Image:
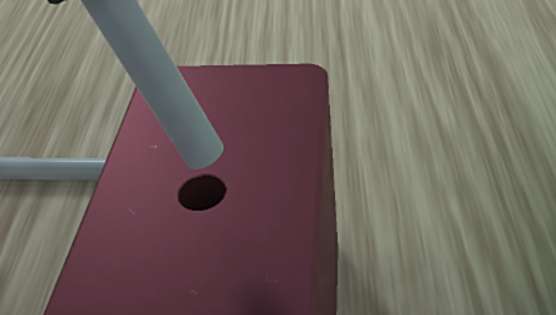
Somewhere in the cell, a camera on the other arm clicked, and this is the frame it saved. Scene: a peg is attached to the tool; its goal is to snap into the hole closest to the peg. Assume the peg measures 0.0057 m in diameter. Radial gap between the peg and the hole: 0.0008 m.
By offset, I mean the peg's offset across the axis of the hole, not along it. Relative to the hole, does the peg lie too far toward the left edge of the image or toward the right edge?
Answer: It lies too far toward the right edge.
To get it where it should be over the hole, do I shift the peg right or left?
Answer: left
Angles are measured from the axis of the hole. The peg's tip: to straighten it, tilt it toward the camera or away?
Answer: Away, by 7°.
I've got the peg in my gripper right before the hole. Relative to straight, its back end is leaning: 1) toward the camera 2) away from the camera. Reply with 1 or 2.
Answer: 2
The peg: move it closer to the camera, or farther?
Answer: Farther
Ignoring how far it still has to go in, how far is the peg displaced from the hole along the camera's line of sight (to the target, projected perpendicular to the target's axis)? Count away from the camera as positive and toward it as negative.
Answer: -5.0 mm
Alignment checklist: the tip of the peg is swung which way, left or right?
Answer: right
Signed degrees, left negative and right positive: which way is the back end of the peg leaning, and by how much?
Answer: -17°
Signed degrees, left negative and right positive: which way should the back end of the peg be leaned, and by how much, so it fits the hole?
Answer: +17°
